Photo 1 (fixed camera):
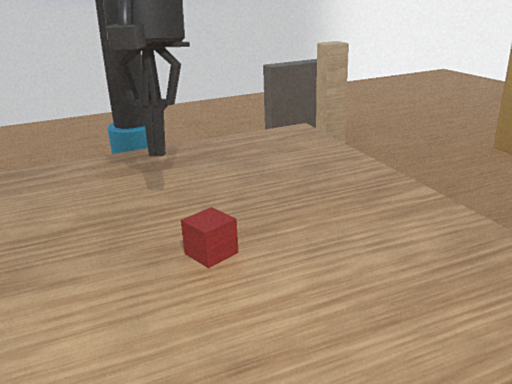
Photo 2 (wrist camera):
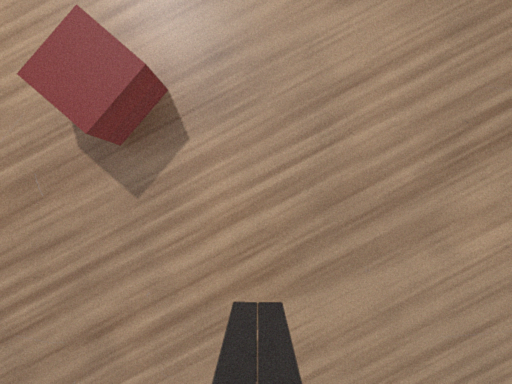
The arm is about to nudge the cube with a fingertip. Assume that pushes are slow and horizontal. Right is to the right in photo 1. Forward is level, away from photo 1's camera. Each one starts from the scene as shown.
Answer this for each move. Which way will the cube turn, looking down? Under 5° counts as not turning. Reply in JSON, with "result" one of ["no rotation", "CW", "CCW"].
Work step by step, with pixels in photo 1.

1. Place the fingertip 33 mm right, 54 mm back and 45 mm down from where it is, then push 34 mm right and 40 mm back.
Center of mass: (210, 236)
Path: (182, 208) to (209, 223)
Looking along the push, its line passes 7 mm left of the center of mass.
Pushing on the left turns it clockwise.
Answer: {"result": "CW"}

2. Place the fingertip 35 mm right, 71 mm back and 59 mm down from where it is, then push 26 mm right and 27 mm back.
Center of mass: (210, 236)
Path: (184, 226) to (205, 238)
The line of the push goes through the center of mass.
That leaves almost no lever to turn it.
Answer: {"result": "no rotation"}

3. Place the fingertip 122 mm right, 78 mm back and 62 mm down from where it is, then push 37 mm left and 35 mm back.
Center of mass: (210, 236)
Path: (263, 229) to (227, 247)
Looking along the push, its line passes 18 mm left of the center of mass.
Pushing on the left turns it clockwise.
Answer: {"result": "CW"}
